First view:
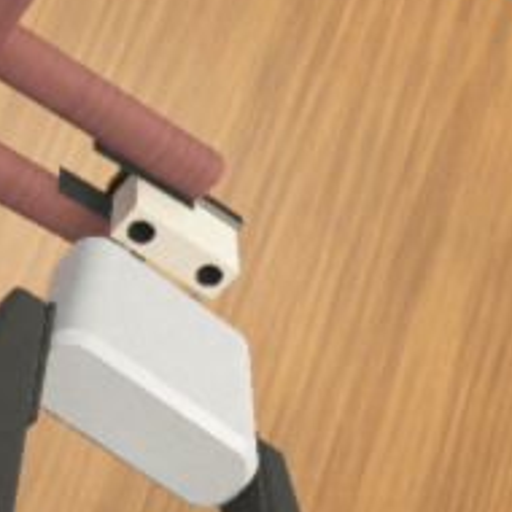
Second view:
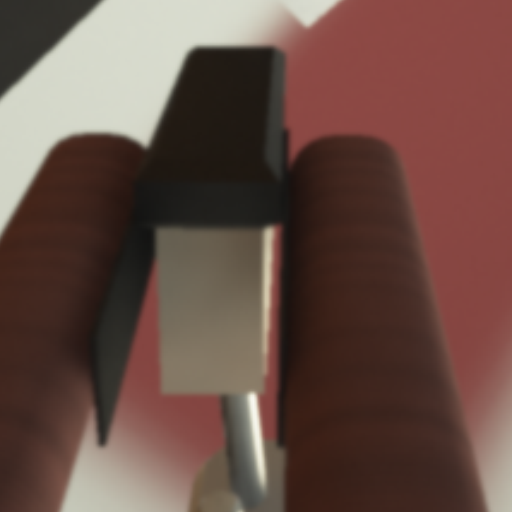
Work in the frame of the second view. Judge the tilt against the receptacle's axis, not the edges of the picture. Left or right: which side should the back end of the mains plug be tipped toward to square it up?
Left
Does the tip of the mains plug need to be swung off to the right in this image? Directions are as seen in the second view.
Yes.
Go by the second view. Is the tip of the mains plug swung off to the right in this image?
No.
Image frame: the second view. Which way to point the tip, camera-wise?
Toward the camera.
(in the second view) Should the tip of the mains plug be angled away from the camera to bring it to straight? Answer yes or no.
no
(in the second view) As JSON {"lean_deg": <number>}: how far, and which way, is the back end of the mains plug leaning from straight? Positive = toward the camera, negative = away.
{"lean_deg": 8}
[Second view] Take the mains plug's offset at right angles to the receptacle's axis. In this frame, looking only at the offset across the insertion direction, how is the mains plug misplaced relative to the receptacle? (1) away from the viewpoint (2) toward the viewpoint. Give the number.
2
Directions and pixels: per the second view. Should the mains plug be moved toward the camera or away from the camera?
away from the camera
